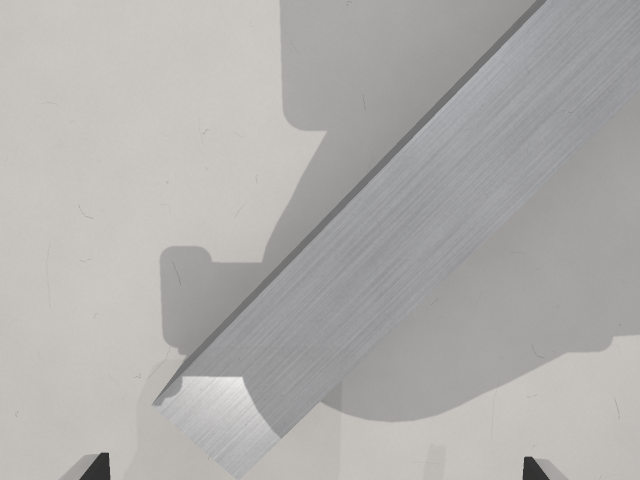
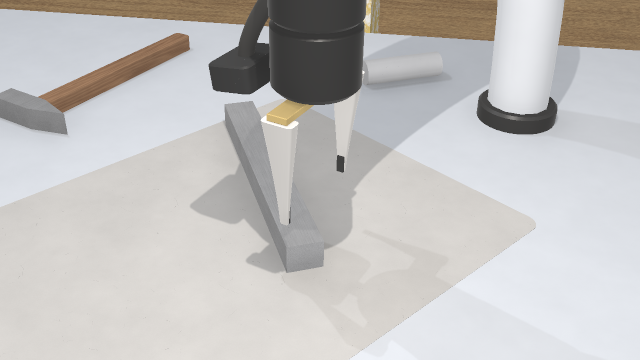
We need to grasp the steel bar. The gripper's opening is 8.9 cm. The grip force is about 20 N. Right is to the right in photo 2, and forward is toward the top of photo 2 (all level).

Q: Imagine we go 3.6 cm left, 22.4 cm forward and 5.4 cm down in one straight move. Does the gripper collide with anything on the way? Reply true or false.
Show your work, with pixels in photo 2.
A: Path of the gripper's tip: (314, 195) to (283, 126)
Height above the table: 5.2 cm to -0.1 cm
After 11.1 cm, a finger hits the steel bar at (275, 179).
Answer: true
